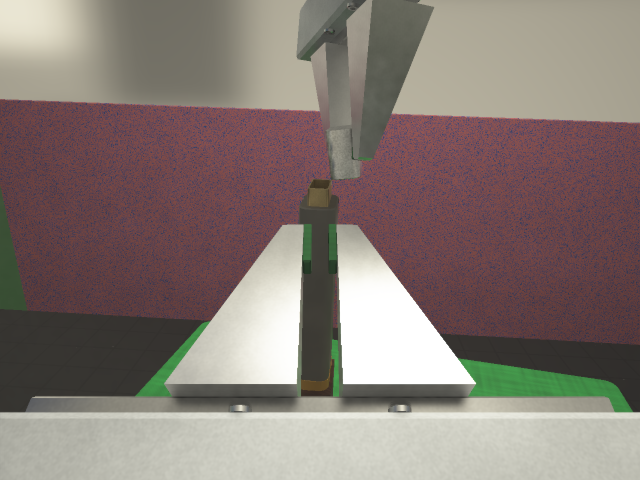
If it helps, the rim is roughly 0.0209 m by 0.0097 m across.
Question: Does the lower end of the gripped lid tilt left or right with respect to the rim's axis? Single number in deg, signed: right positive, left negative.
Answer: 8.7
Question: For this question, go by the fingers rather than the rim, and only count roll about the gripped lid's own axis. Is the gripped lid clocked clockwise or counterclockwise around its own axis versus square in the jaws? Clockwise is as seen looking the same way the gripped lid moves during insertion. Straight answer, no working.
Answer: Clockwise
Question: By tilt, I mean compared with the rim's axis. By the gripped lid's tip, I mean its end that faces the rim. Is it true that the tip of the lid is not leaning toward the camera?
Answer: No
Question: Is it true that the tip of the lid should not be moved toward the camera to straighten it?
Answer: Yes
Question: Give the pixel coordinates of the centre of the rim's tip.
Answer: (320, 183)
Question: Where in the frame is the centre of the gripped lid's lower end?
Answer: (347, 174)
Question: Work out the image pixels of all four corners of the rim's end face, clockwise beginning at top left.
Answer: (312, 178), (332, 179), (328, 189), (307, 188)
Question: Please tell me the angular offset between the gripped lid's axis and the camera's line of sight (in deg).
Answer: 80.4
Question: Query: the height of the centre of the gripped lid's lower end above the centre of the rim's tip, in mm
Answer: 5.1
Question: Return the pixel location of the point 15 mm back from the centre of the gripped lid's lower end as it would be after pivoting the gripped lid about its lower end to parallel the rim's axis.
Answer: (349, 141)
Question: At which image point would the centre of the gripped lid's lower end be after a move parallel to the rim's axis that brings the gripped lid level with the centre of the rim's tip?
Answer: (346, 185)
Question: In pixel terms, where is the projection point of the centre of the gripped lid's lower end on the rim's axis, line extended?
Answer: (320, 173)
